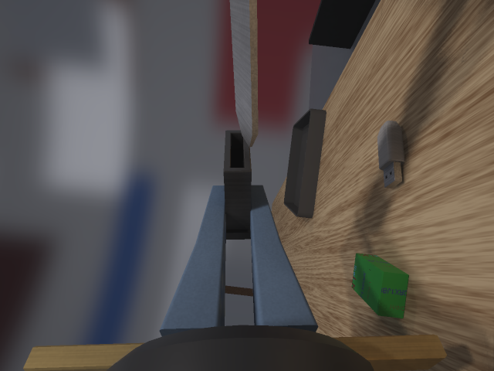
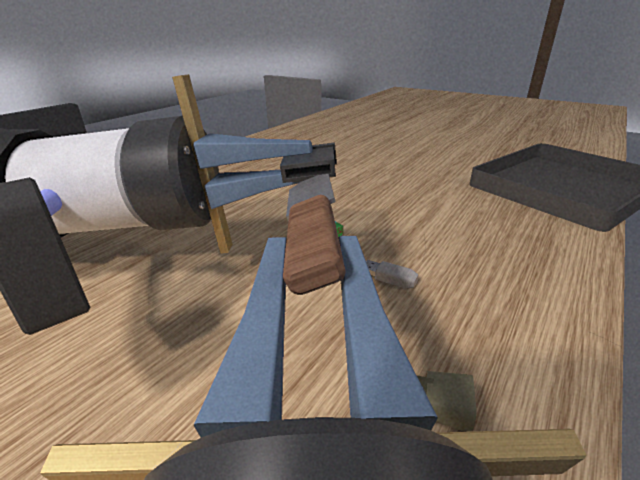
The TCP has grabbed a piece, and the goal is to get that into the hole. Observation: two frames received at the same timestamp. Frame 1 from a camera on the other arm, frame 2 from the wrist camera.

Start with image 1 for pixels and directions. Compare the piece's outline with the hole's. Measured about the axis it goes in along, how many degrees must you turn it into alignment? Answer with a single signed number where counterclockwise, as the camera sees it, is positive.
-15 degrees
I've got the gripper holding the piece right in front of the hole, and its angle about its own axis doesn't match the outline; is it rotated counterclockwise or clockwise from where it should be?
It's rotated 15° counterclockwise from where it should be.
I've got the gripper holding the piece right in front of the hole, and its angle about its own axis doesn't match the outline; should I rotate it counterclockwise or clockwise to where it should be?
Rotate it 15° clockwise.
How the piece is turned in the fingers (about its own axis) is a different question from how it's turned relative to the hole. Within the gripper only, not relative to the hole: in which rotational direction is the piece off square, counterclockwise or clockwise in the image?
Counterclockwise
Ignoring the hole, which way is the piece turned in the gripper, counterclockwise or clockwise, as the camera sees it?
It's turned counterclockwise in the gripper.
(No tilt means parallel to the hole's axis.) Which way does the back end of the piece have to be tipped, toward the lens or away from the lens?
Toward the lens
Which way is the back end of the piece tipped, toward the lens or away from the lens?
Away from the lens
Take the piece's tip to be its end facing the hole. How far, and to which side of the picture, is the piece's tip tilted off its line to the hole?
2° to the right
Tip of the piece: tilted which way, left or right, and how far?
2° to the right
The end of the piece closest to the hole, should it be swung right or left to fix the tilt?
It should be swung left.
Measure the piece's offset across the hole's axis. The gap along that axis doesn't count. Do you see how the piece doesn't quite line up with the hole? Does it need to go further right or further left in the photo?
It needs to go further left.
